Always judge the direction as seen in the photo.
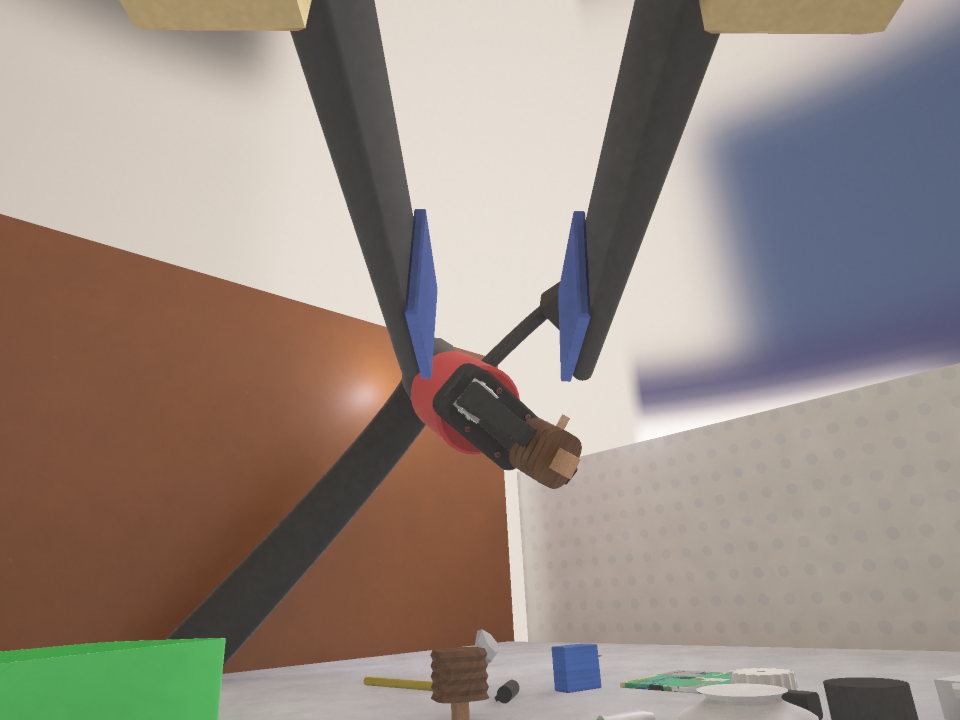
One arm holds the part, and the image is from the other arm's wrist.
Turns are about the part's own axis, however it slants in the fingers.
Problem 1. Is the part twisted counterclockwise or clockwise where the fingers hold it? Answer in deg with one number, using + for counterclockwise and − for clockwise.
11.3

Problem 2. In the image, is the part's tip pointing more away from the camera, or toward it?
Toward
